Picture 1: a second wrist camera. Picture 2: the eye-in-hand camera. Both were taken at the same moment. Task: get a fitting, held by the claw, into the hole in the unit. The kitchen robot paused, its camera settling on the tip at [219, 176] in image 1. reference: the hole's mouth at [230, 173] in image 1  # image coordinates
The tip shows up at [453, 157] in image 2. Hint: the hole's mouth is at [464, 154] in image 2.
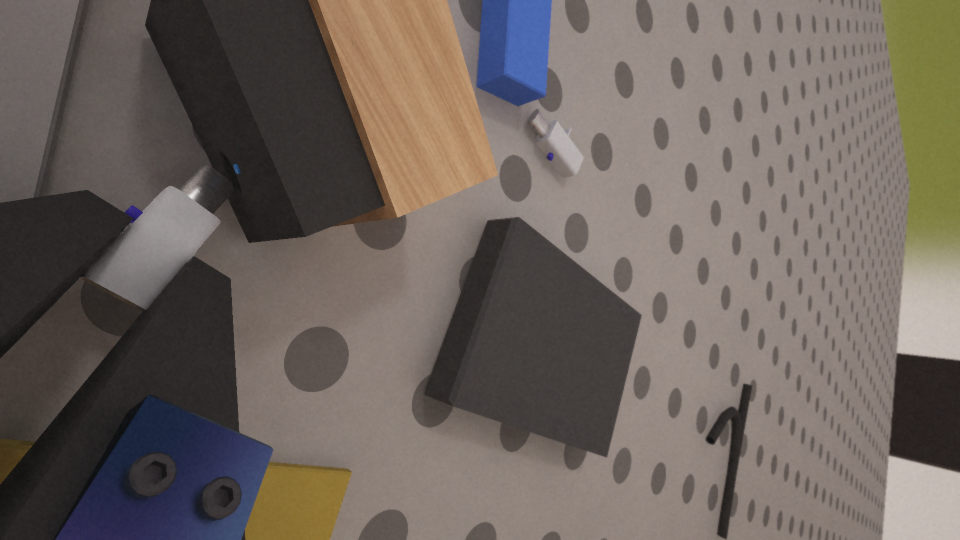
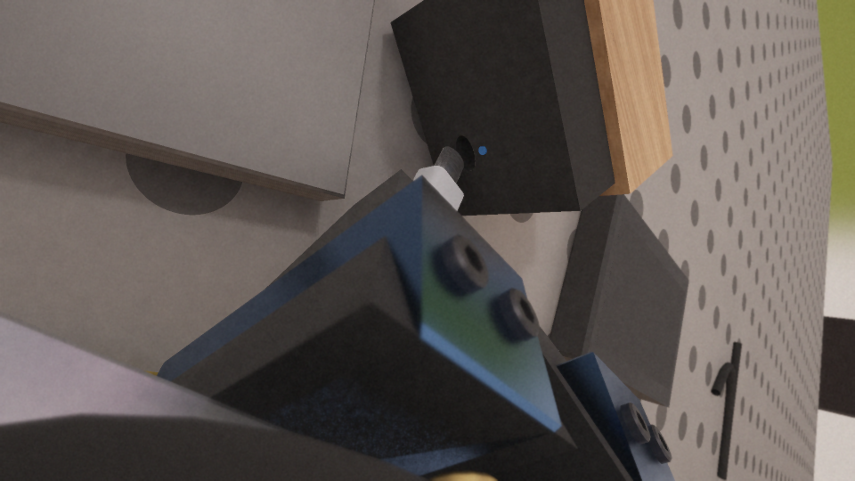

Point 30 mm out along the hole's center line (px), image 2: [365, 197]
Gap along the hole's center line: 2 mm
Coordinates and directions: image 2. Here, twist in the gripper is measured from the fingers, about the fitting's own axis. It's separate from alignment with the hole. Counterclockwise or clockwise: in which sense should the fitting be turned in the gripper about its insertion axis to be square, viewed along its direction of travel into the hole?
Counterclockwise
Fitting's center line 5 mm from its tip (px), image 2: [446, 172]
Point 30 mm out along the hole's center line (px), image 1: [50, 221]
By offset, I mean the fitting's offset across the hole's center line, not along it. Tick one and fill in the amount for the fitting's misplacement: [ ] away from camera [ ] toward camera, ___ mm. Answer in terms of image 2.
Away from camera, 2 mm
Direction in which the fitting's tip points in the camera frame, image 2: [0.38, -0.81, 0.45]
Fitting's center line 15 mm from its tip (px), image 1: [170, 231]
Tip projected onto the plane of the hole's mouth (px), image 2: [458, 155]
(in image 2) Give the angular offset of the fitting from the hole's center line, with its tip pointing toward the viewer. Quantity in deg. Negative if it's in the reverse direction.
-2
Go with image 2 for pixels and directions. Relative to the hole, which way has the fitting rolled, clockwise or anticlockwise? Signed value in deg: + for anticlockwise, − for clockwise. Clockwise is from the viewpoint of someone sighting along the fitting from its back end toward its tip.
-2
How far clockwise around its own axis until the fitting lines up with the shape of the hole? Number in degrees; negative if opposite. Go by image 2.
-2
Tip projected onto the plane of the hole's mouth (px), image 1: [228, 174]
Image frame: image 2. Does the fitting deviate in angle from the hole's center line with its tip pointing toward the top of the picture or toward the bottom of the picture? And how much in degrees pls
31° up
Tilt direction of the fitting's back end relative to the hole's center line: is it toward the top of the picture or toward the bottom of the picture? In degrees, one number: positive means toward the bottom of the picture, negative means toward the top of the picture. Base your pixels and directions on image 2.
+31
